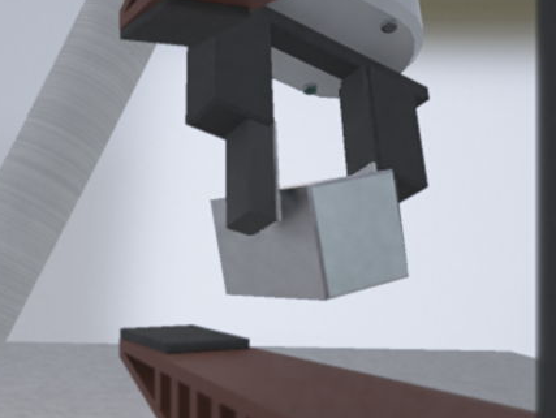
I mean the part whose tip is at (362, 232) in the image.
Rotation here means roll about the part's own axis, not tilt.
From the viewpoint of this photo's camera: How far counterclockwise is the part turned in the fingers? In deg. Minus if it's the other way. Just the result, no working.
25.5
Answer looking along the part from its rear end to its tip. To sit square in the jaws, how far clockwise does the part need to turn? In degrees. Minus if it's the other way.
-25.5
